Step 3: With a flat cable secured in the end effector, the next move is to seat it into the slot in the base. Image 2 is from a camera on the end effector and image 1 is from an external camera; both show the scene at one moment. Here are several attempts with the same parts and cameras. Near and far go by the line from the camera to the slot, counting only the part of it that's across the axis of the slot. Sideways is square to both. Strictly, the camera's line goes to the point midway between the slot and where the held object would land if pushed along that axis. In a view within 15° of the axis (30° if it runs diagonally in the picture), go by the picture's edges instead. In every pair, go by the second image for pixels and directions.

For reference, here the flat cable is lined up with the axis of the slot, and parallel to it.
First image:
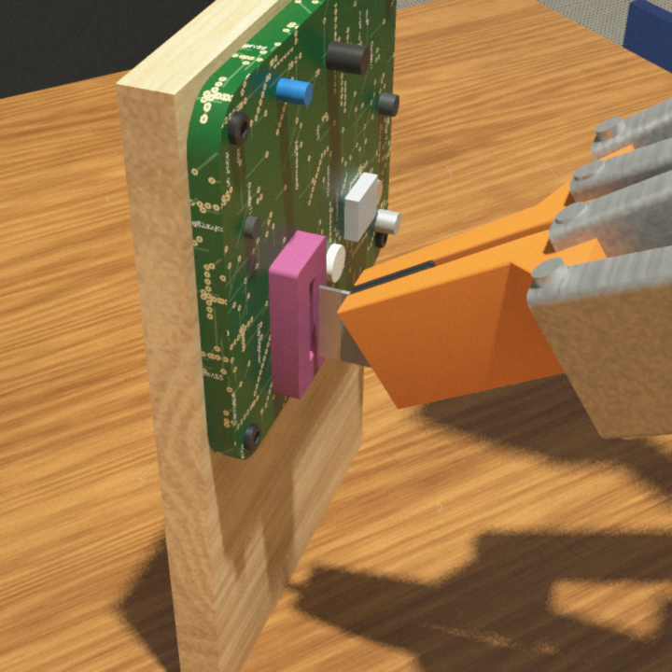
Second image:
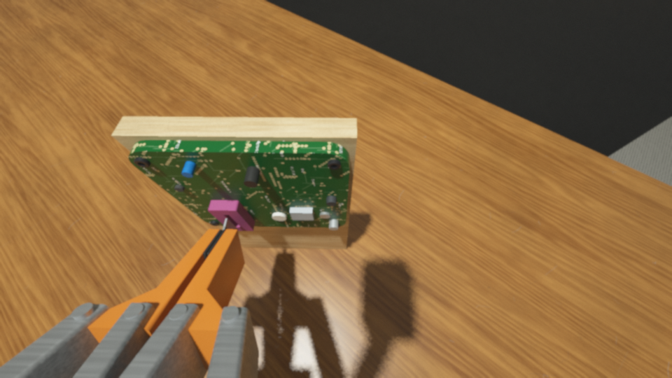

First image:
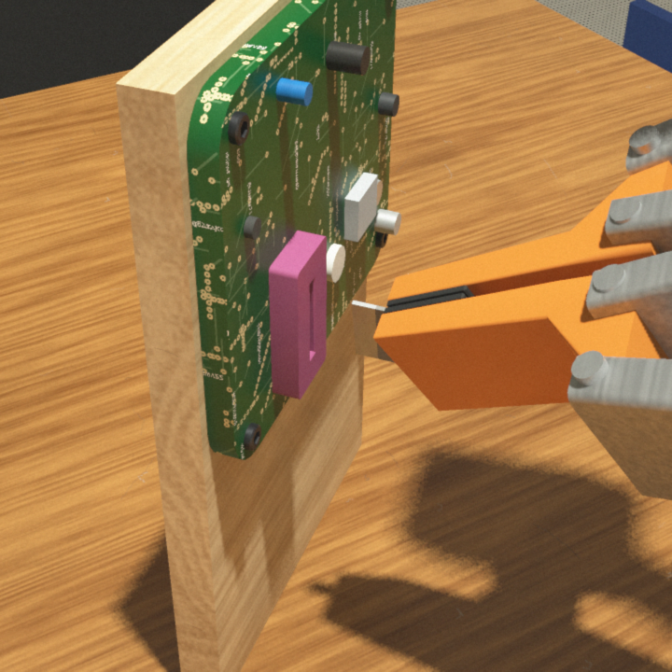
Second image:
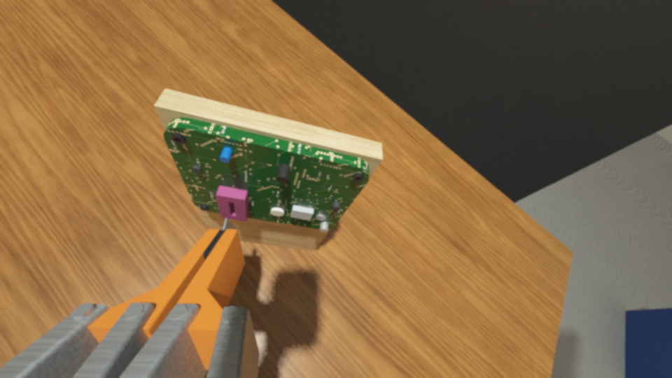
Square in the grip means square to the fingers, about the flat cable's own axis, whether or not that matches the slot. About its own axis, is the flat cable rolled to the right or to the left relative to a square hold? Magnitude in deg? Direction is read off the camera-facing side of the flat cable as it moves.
0°

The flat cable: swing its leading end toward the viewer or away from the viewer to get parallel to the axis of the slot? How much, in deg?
Away, 1°

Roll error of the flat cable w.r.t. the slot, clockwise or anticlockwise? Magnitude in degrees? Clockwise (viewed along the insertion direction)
Anticlockwise, 17°

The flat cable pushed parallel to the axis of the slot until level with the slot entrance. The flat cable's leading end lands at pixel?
(236,211)

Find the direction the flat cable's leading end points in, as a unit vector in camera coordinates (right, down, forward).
[0.02, -0.87, 0.49]

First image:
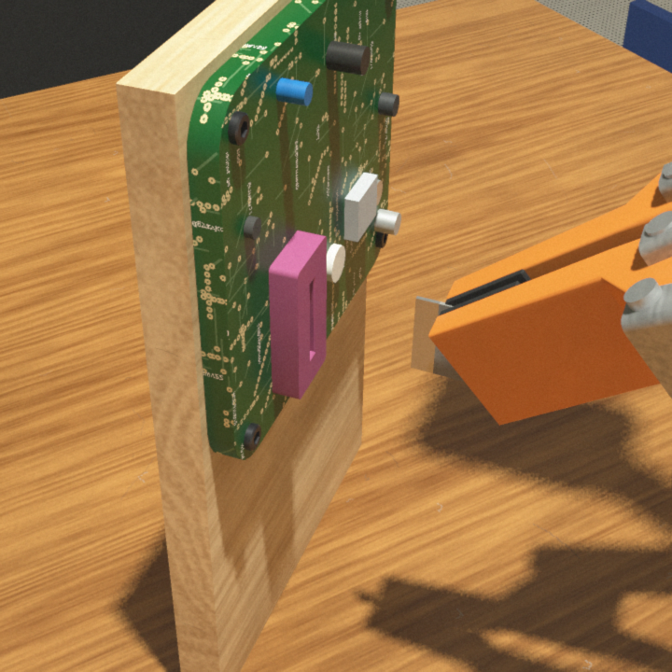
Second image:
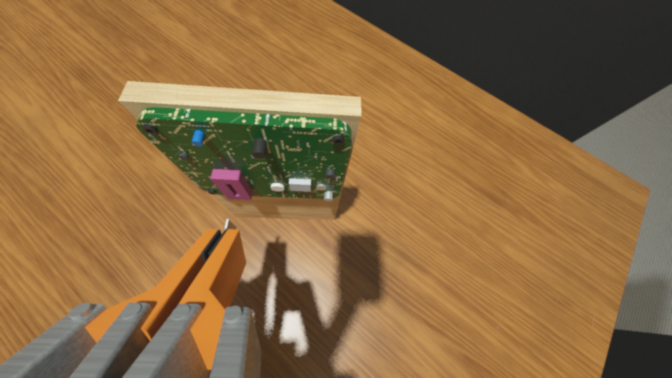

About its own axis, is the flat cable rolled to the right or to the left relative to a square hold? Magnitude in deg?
Right, 7°

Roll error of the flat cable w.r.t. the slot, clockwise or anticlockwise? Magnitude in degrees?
Clockwise, 2°

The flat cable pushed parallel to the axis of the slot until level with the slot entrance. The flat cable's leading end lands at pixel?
(238,190)

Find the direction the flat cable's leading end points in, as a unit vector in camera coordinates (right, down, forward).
[0.05, -0.92, 0.40]

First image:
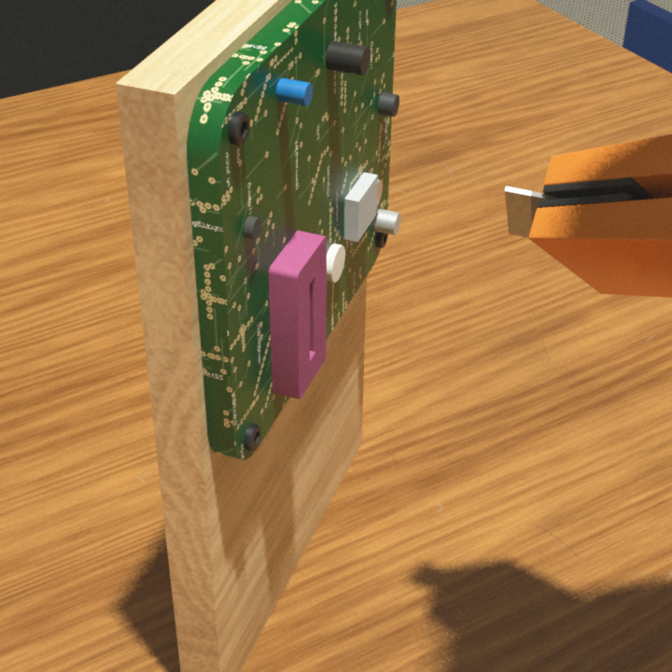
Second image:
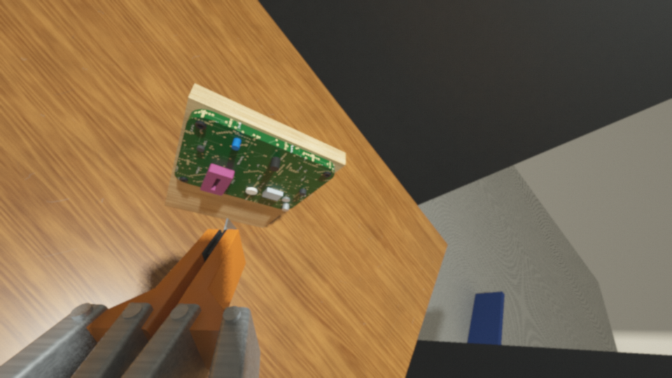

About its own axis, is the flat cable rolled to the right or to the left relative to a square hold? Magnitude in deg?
Right, 4°

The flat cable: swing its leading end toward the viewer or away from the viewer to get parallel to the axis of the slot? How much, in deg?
0°

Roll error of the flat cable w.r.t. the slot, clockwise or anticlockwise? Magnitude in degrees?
Anticlockwise, 31°

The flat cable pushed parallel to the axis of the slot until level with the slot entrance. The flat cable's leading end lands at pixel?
(244,173)

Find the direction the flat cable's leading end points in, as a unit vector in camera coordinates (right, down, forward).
[0.02, -0.87, 0.49]
